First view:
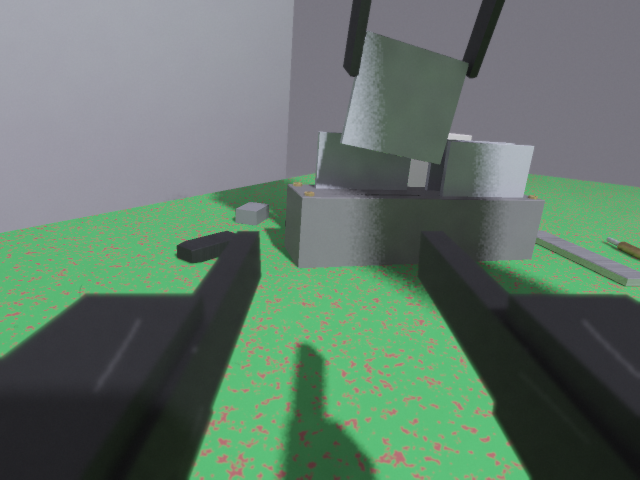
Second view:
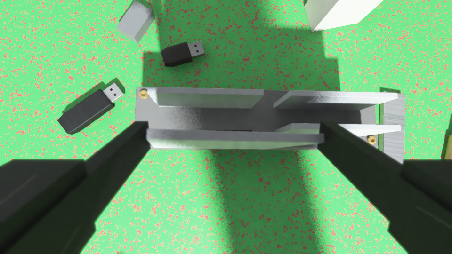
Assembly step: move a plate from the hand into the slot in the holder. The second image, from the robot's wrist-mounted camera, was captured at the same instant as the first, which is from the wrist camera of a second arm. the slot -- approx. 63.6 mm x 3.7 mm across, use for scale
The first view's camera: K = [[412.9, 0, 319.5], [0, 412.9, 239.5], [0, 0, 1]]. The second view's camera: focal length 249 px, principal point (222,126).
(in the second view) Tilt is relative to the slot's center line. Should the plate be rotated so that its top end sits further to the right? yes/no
no
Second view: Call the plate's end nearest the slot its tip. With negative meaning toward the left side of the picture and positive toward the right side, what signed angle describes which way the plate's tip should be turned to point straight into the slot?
+8°
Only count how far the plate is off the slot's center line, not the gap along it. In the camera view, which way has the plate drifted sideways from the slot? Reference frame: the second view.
To the right
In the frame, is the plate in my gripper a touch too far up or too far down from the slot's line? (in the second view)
down
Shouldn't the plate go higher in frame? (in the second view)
Yes
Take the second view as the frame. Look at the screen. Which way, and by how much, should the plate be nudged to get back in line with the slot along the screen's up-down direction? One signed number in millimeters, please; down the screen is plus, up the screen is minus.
-10.5 mm
